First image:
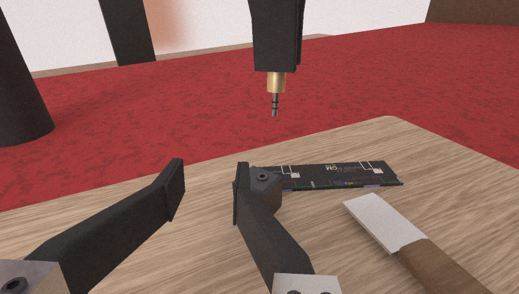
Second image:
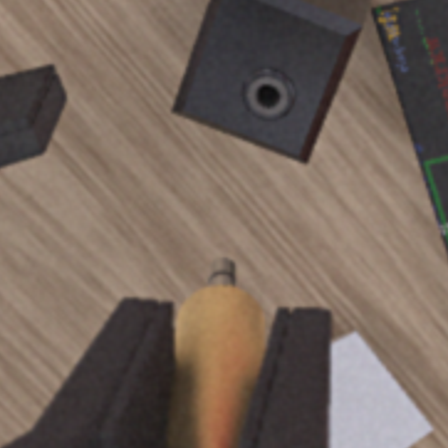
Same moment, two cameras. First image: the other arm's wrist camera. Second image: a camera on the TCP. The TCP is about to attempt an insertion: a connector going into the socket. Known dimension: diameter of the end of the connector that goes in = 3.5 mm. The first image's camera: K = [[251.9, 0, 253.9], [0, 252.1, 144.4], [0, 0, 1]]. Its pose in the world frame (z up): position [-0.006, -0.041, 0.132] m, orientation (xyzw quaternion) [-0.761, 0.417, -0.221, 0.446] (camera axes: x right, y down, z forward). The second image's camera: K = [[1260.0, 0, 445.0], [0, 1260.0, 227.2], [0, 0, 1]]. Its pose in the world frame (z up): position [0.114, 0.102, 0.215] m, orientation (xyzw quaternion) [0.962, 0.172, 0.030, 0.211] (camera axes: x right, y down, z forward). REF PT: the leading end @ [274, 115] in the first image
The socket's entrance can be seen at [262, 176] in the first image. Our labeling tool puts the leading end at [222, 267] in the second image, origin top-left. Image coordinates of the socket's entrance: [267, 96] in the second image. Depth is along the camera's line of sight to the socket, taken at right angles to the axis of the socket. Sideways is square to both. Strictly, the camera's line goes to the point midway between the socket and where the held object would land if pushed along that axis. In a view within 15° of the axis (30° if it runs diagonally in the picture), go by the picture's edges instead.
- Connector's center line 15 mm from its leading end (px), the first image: [275, 89]
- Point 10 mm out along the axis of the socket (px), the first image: [262, 163]
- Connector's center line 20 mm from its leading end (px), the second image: [220, 349]
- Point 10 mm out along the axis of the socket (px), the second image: [258, 117]
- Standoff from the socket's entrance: 44.0 mm
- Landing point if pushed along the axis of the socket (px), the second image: [271, 143]
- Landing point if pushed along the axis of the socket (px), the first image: [274, 177]
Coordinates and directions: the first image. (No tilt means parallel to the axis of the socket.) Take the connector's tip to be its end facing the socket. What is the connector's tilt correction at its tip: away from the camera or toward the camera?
The tip needs 9° away from the camera.
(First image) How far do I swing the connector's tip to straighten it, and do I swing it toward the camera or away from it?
9°, away from the camera
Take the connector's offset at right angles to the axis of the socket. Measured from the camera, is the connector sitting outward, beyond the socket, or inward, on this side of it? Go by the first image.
Inward
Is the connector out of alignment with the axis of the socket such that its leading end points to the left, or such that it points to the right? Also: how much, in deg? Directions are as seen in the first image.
Left, 3°
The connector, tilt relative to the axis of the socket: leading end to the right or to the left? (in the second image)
Left
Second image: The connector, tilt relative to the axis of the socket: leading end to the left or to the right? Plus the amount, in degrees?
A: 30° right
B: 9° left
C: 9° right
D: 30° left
B
